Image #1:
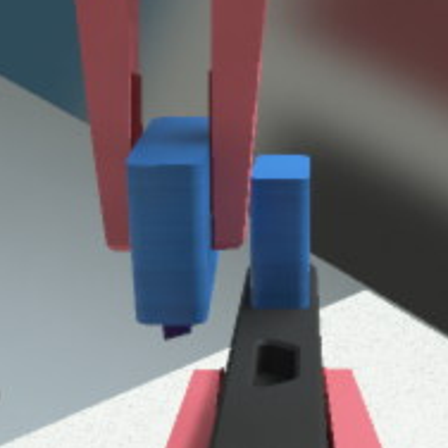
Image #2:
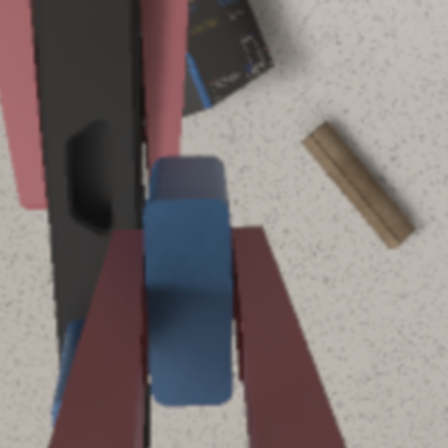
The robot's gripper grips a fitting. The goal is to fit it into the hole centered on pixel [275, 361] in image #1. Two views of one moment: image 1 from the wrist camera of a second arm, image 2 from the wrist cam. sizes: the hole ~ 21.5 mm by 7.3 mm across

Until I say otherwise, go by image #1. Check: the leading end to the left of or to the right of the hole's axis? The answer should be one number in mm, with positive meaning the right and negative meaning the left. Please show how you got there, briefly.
Leading end at [181, 317], hole at [275, 361]
Gap along the axis ≈ 5.0 mm
Pushed straight in, it lands at [183, 342]
Its miss has a component of 92.0 px to the left
Scale that way ≈ 5.34 px/mm
Offset = 92.0 / 5.34 = 17.2 mm
So: -17.2
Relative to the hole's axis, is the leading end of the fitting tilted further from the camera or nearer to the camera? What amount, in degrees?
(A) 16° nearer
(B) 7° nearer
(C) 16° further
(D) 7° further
D
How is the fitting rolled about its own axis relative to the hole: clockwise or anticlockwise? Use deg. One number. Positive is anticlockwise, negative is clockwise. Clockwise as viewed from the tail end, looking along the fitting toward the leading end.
1
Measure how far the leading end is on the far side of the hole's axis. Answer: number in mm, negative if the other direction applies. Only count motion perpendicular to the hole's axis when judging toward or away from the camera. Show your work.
Image #1: leading end at [181, 317], hole at [275, 361]
Image #2: leading end at [190, 235], hole at [91, 179]
Let g be the gap along the axis, d the offset away from image #1's camera, and s the offset to the right in image #1
s ≈ -17.2 mm
In image #1 it looks 8.3 mm out along the axis: 0.93 g + 0.38 d + 0.02 s = 8.3
In image #2 it looks 5.9 mm out along the axis: 0.38 g + 0.87 d + 0.31 s = 5.9
Solving: g = 4.9 mm, d = 10.8 mm
So: 10.8
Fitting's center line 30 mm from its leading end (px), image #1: [175, 166]
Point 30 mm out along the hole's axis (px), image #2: [74, 250]
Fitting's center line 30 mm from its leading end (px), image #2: [189, 294]
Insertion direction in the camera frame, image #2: [-0.01, -0.38, 0.92]
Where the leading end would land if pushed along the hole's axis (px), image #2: [190, 224]
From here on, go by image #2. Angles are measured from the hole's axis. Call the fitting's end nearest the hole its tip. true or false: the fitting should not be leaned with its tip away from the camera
true
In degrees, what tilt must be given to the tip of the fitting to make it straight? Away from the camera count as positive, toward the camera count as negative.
-7°
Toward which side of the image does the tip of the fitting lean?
Right
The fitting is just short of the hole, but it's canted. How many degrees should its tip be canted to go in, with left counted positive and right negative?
+2°
